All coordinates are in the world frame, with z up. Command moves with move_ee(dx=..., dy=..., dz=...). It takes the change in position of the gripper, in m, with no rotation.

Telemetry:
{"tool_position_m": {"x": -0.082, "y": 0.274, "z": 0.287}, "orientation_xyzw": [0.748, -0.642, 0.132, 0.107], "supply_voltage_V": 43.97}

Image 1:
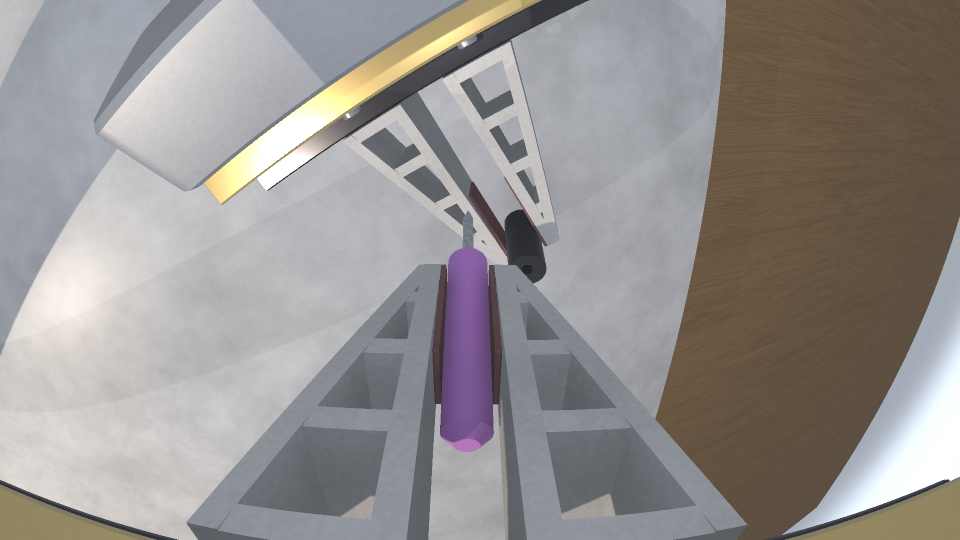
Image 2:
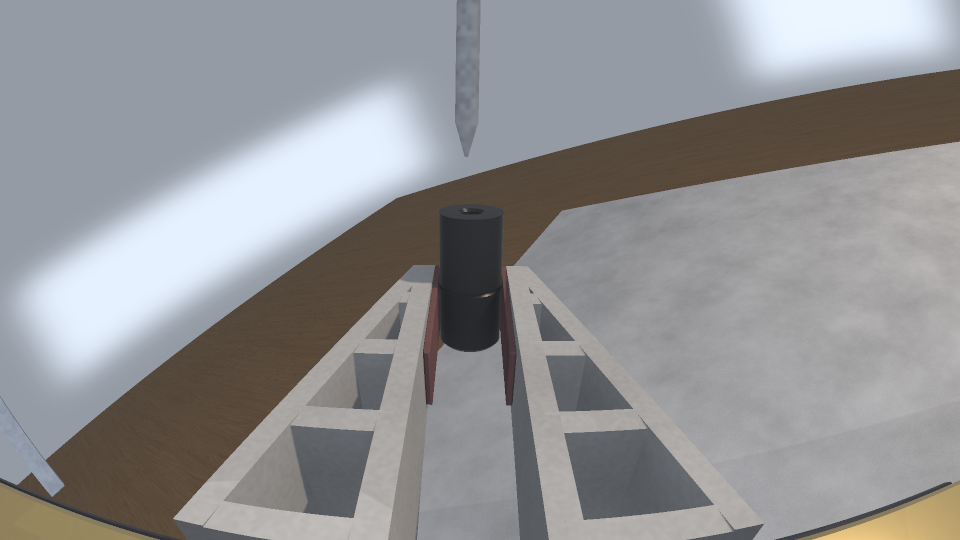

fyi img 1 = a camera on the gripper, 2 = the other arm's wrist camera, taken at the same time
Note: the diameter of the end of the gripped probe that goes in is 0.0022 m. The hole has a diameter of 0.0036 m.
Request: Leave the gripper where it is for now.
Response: move_ee(dx=0.000, dy=0.000, dz=0.000)
